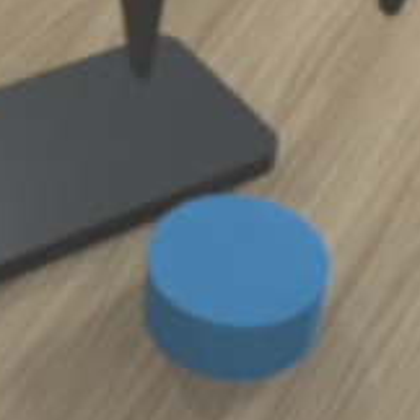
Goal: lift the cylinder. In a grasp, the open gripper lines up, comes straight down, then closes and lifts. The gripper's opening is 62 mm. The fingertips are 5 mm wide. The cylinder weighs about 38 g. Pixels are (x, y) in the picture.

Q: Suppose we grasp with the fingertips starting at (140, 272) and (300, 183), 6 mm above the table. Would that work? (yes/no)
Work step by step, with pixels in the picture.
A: Way in: a finger hits the cylinder at (149, 237).
Answer: no
